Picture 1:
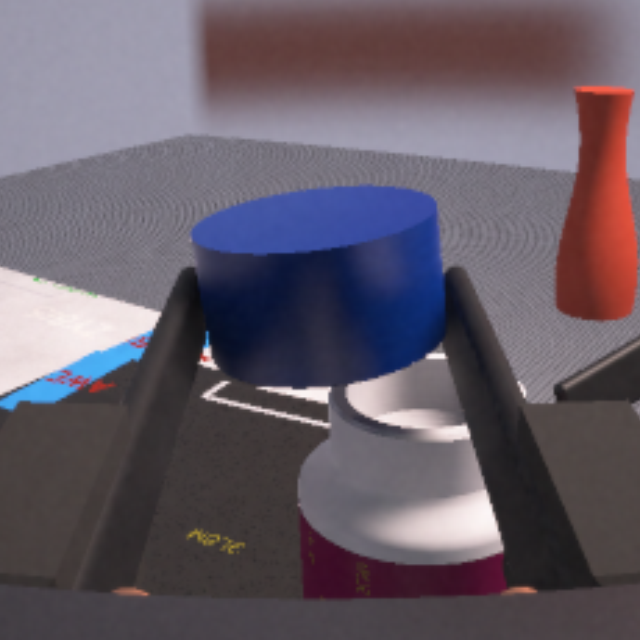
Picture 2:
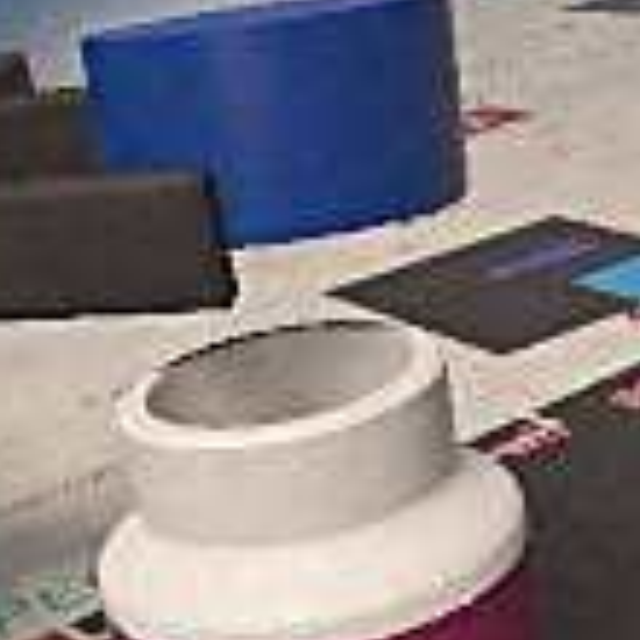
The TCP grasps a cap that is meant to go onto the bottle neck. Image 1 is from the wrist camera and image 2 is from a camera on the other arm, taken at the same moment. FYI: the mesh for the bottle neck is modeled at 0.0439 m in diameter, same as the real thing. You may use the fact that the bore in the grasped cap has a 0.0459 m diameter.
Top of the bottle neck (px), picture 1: [427, 390]
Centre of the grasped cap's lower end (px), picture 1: [328, 337]
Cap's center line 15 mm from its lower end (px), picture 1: [320, 269]
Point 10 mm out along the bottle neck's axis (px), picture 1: [428, 348]
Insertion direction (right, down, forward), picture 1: [0.03, 0.96, 0.27]
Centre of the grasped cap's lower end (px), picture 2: [291, 211]
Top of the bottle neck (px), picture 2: [278, 375]
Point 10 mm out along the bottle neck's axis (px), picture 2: [264, 302]
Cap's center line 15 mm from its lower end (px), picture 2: [276, 99]
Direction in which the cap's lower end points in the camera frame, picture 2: [0.14, 0.91, 0.39]
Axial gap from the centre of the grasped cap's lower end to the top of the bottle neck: 0.0156 m
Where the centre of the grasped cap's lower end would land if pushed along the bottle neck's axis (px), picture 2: [311, 320]
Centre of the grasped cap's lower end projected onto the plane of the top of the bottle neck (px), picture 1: [330, 404]
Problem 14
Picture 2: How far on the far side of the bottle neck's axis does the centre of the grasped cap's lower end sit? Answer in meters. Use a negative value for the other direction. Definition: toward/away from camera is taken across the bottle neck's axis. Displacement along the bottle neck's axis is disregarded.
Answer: 0.0213
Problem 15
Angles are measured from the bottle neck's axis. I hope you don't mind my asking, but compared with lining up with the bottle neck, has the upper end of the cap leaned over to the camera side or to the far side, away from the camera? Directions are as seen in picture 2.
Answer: Far side
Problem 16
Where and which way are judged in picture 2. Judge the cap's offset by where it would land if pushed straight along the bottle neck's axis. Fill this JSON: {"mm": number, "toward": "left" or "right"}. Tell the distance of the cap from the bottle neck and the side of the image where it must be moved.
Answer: {"mm": 5.7, "toward": "left"}
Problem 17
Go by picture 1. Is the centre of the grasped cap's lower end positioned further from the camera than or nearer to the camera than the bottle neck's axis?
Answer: Nearer
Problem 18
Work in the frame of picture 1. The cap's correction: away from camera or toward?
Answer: Away from the camera.
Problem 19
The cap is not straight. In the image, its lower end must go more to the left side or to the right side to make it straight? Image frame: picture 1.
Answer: left
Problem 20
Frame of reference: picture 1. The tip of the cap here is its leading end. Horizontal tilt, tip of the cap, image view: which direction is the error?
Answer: Right
